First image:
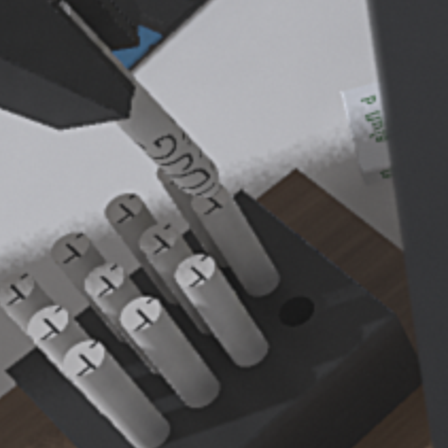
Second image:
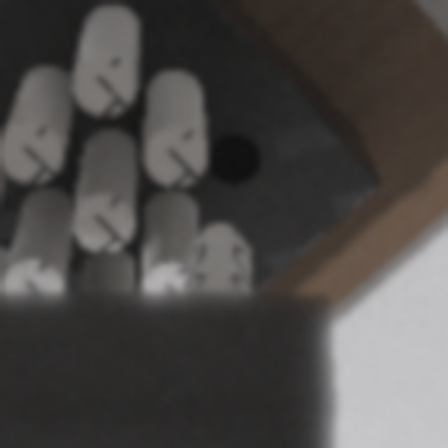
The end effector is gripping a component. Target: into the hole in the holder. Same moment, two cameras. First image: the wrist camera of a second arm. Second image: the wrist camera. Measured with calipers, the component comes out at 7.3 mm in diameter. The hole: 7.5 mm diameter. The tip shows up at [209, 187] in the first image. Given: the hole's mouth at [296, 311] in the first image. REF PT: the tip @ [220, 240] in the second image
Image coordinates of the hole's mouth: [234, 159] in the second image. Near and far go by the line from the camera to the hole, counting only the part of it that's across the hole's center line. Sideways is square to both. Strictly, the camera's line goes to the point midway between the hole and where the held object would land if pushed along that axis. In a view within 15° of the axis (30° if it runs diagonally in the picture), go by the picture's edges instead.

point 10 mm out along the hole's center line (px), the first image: [280, 284]
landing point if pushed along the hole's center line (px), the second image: [210, 144]
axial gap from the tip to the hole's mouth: 3.96 cm
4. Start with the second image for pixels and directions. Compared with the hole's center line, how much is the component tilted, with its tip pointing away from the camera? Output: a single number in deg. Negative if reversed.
-9
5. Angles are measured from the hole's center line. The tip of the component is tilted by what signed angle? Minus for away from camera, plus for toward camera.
+9°
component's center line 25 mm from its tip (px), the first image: [141, 118]
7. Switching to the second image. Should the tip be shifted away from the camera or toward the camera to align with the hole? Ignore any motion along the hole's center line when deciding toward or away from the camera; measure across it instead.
away
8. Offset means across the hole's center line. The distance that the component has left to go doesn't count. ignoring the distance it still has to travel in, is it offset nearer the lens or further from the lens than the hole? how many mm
nearer the lens, 2.5 mm
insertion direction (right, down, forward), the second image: [-0.06, -0.37, 0.93]
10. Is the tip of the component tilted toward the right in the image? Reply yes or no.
yes
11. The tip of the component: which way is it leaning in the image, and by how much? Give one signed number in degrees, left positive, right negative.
-4°
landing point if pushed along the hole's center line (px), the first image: [281, 304]
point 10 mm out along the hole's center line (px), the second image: [237, 181]
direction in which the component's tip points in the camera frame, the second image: [0.00, -0.52, 0.85]
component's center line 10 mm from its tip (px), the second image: [218, 285]
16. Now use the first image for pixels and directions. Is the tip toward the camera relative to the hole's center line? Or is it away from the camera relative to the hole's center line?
away
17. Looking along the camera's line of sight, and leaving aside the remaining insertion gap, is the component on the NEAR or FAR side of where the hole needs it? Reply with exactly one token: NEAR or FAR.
FAR
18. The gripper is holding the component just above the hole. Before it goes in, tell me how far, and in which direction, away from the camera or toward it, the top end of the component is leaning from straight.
7 degrees, toward the camera
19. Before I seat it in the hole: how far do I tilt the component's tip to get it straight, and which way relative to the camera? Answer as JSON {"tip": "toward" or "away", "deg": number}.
{"tip": "toward", "deg": 7}
